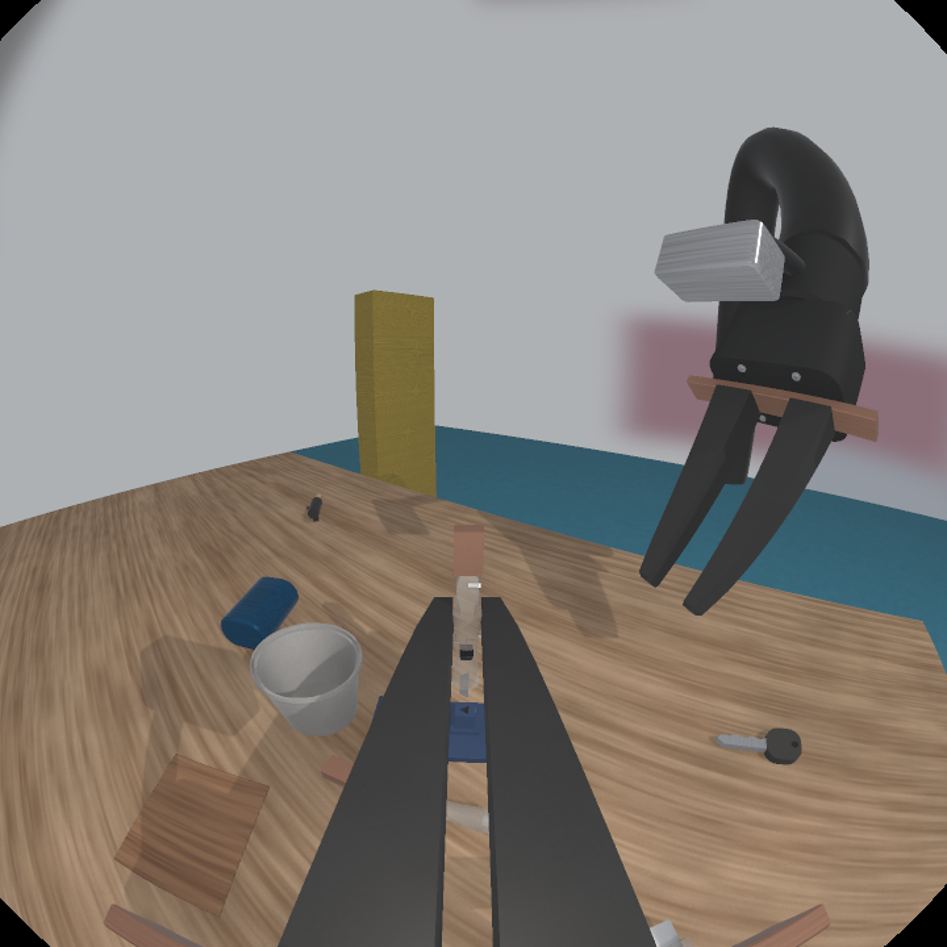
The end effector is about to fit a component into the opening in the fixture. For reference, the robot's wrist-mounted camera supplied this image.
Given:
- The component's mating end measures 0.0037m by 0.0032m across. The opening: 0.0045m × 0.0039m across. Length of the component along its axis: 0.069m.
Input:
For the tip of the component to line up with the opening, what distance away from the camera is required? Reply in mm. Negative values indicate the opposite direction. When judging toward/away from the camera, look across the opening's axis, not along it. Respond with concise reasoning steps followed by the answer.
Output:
Bottom at (465, 694), opening at (465, 709)
Gap along the axis ≈ 10.0 mm
Pushed straight in, it lands at (465, 710)
Its miss has a component of 0.5 px towards the camera
Scale that way ≈ 1.86 px/mm
Offset = 0.5 / 1.86 = 0.3 mm
Answer: +0.3

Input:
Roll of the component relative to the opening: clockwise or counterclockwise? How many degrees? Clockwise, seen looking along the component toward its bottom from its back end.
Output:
Unclear from this view: somewhere between 19° clockwise and 25° counterclockwise. A closer look or another angle would help.

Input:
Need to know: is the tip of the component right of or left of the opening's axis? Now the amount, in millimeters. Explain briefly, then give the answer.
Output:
Bottom at (465, 694), opening at (465, 709)
Gap along the axis ≈ 10.0 mm
Pushed straight in, it lands at (465, 710)
Its miss has a component of 0.3 px right
Scale that way ≈ 2.56 px/mm
Offset = 0.3 / 2.56 = 0.1 mm
Answer: right, 0.1 mm

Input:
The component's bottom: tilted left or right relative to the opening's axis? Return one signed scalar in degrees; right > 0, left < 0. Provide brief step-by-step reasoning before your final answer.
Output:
Bottom at (465, 694)
50 mm back along its center line: (467, 584)
If it were straight, that would be at (465, 587)
The difference has a component of 2.7 px right
At about 3.22 px/mm, that's 2.7 / 3.22 = 0.8 mm
Its back end leans asin(0.8 / 50) = 1° that way, so its bottom points left
Answer: -1
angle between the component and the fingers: 94°
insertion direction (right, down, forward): [0.00, 0.96, 0.27]
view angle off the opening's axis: 39°
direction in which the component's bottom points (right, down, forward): [-0.02, 0.97, 0.24]
